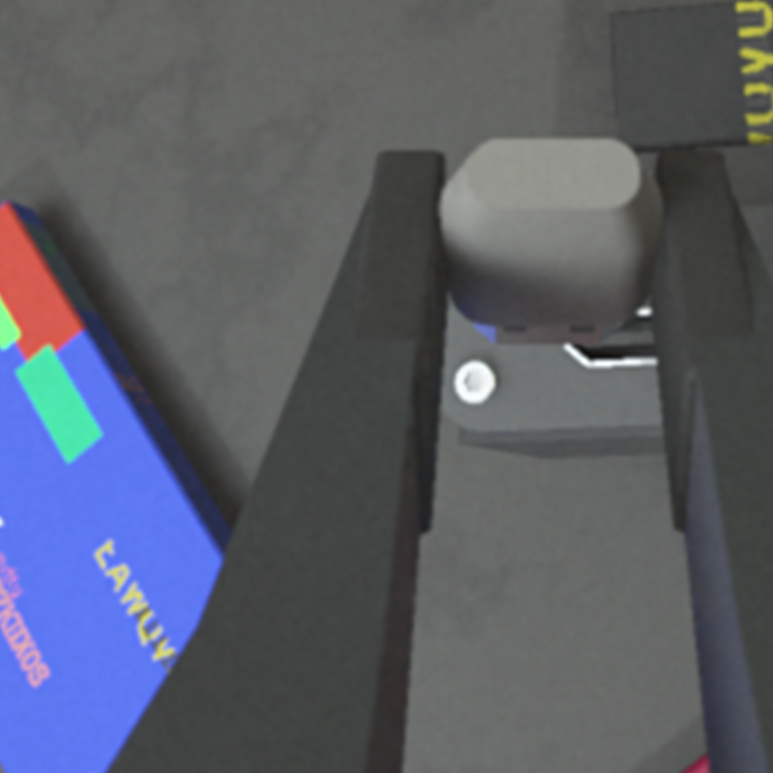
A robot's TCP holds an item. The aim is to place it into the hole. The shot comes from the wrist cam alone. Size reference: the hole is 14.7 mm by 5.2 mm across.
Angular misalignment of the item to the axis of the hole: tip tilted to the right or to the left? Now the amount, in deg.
Left, 11°
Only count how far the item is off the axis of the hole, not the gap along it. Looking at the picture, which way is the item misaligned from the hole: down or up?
Down
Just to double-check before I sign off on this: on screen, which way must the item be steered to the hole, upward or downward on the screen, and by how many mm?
Upward, 2.4 mm
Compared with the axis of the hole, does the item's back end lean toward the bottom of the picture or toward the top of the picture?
Up
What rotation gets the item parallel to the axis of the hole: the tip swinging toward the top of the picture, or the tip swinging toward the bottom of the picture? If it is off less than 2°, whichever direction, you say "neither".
Up
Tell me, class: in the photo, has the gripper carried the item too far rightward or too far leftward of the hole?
It has carried it too far leftward.
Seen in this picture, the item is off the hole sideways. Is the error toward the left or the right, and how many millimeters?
Toward the left, 3.2 mm
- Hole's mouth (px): (629, 337)
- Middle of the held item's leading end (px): (547, 322)
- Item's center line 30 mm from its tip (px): (553, 179)
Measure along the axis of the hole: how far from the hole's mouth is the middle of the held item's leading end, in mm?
Unclear when looking along the axis: about 22 to 41 mm. A side view would settle it.
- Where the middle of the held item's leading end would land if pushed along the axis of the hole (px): (603, 359)
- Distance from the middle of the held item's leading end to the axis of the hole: 4.0 mm
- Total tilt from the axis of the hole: 18°
